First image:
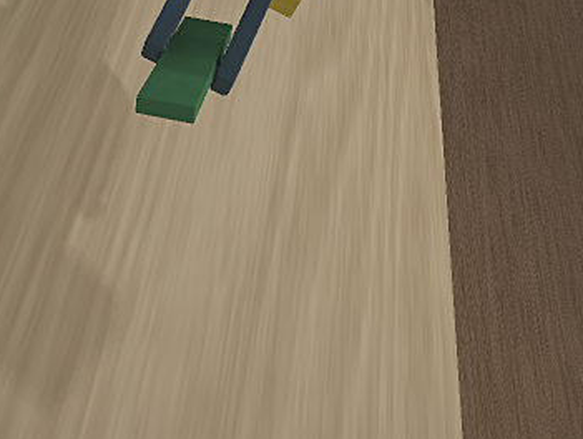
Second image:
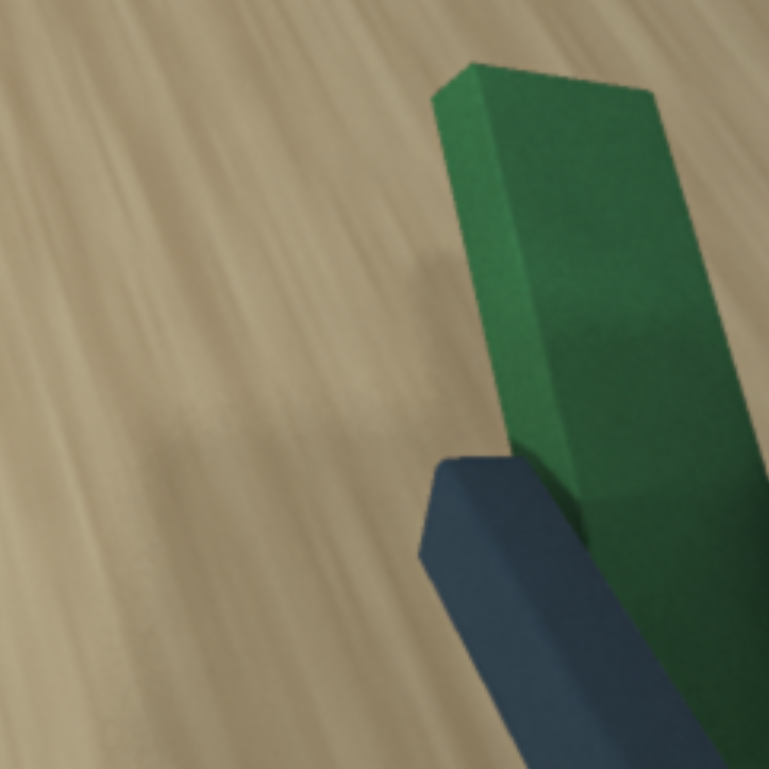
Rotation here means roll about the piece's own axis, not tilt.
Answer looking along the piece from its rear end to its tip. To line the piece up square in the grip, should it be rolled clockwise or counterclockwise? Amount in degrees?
counterclockwise, 16°
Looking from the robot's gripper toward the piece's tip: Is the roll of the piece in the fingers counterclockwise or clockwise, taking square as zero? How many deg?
clockwise, 16°
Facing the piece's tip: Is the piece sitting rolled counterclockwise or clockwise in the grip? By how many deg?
counterclockwise, 16°
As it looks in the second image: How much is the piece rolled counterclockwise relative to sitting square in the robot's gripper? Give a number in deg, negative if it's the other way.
-16
